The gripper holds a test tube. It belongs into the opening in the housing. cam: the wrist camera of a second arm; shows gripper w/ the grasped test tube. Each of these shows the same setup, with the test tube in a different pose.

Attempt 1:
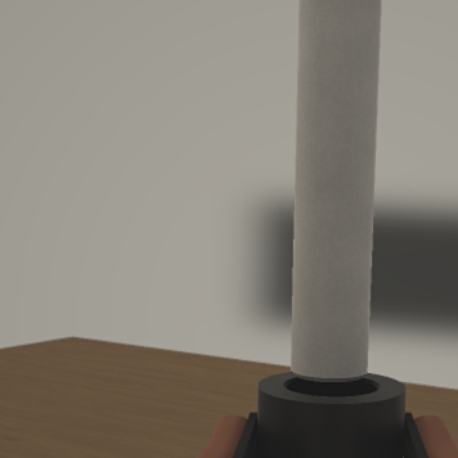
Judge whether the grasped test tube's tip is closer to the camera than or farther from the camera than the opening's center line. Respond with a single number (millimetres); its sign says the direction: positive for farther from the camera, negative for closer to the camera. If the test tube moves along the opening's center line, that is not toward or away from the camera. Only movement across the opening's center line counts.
5.5
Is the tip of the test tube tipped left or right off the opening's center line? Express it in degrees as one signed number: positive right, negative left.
0
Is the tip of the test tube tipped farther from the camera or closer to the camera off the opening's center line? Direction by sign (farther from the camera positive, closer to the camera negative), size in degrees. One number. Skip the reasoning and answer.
0
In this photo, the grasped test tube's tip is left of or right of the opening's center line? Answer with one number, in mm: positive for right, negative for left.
-0.6
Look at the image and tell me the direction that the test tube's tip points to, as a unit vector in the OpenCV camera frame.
[-0.03, 0.99, 0.11]

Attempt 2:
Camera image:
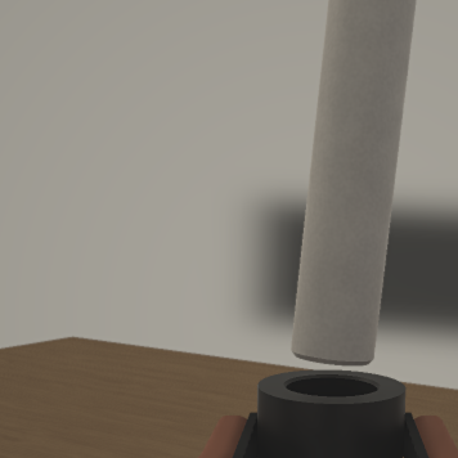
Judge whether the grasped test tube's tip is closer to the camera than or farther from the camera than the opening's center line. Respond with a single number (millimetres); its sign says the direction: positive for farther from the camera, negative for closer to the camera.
-3.7
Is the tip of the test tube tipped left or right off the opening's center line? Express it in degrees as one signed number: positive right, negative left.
-5
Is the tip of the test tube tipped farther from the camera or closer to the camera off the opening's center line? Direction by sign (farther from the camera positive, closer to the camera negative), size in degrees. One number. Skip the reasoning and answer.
-2
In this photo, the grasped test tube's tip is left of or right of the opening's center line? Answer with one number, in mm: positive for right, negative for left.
-0.1
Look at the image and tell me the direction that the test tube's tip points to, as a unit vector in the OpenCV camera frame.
[-0.11, 0.99, 0.07]
